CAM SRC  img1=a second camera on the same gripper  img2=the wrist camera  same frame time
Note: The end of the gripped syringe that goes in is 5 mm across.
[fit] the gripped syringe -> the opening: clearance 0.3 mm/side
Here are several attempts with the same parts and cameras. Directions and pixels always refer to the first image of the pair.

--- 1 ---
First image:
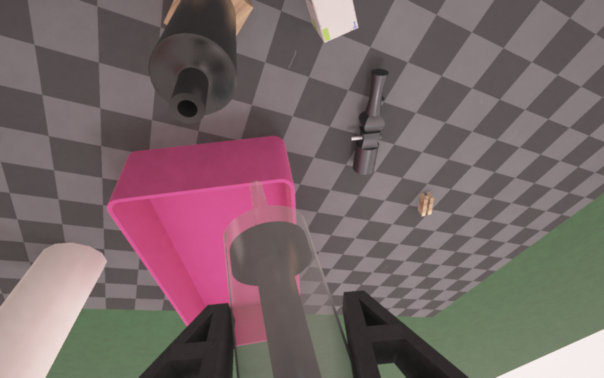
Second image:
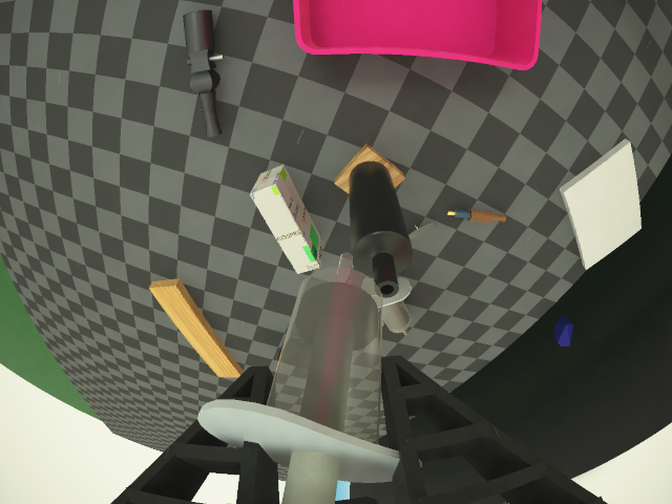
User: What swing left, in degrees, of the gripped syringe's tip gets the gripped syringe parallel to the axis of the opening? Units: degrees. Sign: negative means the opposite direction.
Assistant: -6

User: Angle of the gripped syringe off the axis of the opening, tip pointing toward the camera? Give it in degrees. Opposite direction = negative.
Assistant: 1
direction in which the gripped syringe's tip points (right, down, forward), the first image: [-0.25, -0.69, 0.68]

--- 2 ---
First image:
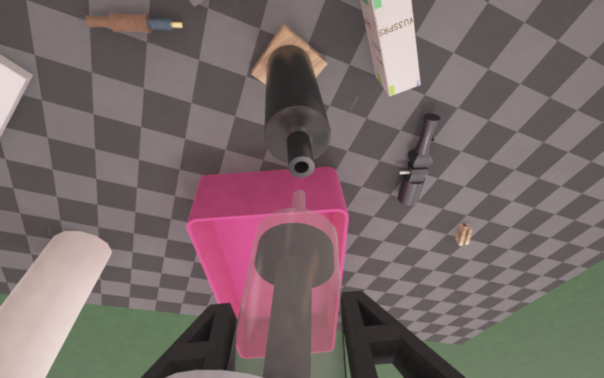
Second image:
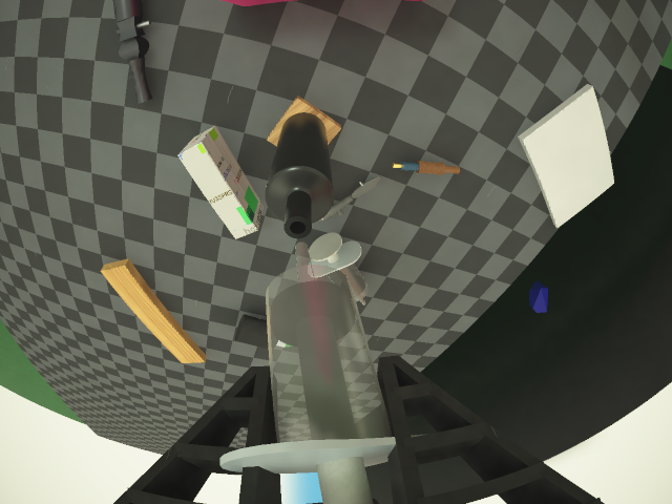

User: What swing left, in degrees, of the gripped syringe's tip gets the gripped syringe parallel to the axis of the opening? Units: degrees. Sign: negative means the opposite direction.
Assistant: 6

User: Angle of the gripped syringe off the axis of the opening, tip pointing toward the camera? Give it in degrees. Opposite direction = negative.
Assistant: -3
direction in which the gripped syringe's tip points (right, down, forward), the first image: [0.05, -0.62, 0.78]

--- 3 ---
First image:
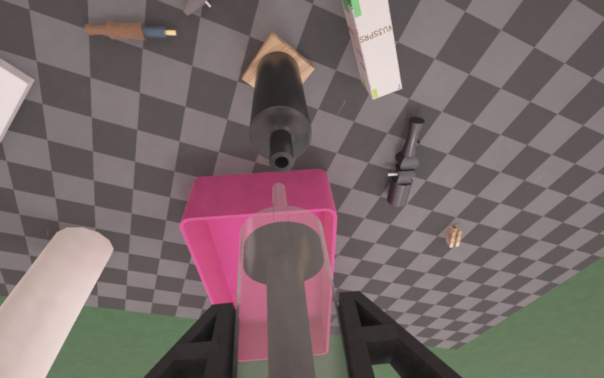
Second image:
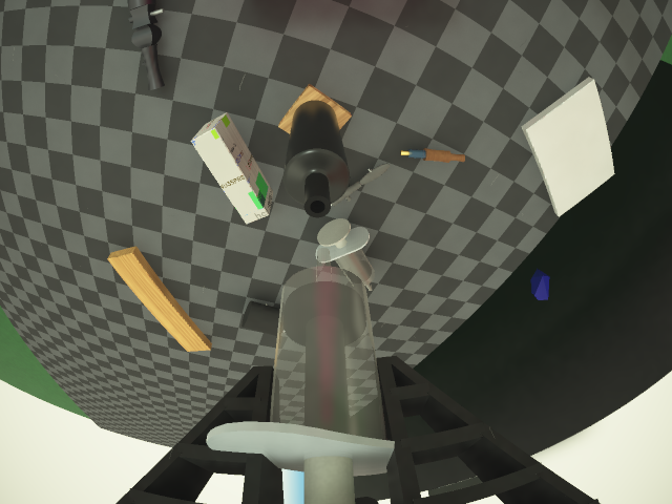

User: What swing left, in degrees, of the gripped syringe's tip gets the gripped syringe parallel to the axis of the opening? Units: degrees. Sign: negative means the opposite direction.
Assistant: -2

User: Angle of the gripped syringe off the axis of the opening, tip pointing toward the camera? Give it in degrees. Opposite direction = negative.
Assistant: 3
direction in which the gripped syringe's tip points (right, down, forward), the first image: [-0.09, -0.68, 0.73]

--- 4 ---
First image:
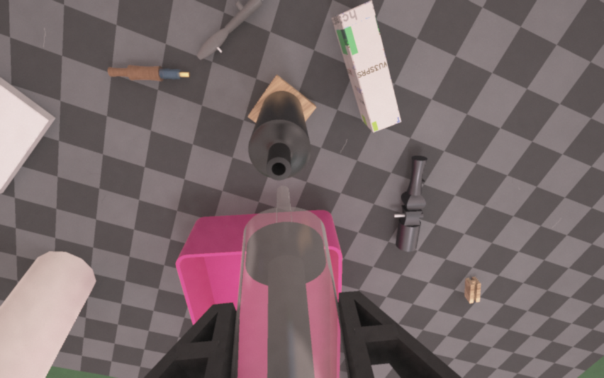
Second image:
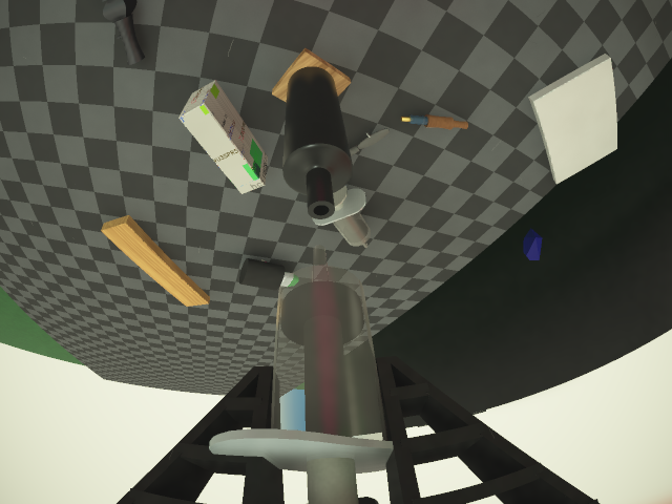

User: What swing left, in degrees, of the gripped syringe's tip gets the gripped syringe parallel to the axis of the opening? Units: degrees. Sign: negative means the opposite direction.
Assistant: -3

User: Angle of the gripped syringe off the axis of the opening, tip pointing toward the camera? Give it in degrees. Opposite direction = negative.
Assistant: 15
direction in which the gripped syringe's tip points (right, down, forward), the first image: [-0.07, -0.66, 0.75]

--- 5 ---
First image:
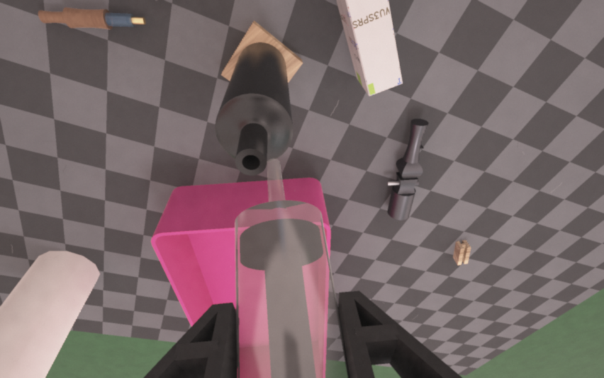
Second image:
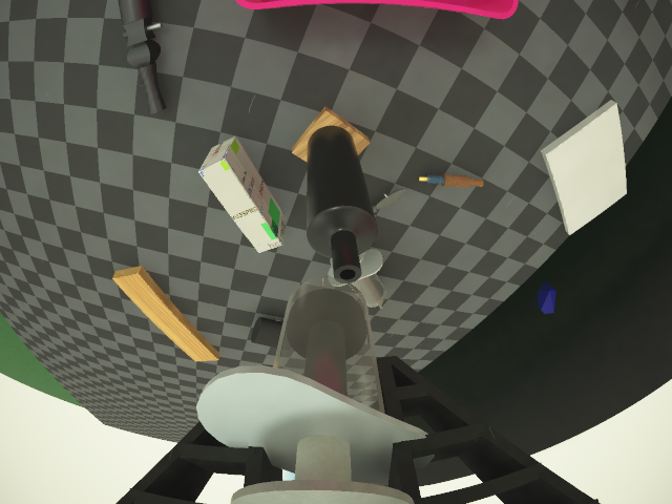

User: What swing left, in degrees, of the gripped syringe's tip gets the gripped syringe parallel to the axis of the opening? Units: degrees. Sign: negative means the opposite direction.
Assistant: -6

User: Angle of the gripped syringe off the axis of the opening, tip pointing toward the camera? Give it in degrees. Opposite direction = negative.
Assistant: 21
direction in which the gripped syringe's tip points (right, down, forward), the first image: [-0.12, -0.85, 0.51]
